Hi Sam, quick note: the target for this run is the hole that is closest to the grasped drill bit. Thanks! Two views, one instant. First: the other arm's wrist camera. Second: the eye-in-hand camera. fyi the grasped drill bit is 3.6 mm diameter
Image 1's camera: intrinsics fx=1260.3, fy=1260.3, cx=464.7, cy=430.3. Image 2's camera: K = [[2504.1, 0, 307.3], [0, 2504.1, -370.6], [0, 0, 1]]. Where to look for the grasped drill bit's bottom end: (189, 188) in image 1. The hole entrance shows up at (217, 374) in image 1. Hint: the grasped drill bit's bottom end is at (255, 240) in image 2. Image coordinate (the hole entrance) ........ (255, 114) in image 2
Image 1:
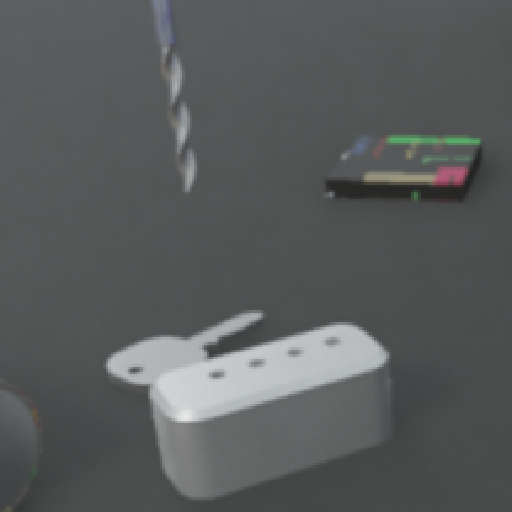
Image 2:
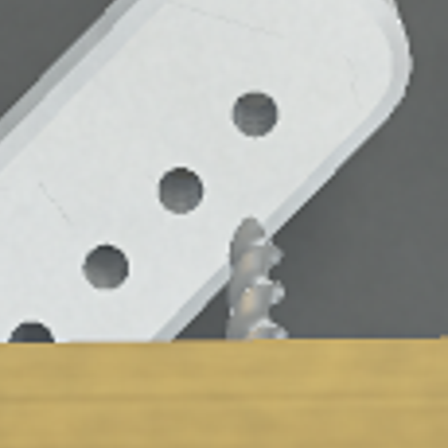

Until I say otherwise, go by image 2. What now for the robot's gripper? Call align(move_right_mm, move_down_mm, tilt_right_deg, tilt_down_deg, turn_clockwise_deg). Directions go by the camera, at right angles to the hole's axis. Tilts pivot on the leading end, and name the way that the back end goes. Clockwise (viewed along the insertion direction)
align(0.0, 0.0, 0, 0, 0)
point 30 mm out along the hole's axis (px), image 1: (197, 244)
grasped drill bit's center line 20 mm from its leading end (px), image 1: (174, 87)
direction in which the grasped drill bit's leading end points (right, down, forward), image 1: [0.03, 0.85, 0.52]
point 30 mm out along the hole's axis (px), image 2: (255, 198)
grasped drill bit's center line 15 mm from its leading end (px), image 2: (256, 303)
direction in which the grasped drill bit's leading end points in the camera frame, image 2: [-0.02, -0.02, 1.00]
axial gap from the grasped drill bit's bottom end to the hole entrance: 42.0 mm
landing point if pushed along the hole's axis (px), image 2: (255, 114)
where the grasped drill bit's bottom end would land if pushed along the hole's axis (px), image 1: (217, 374)
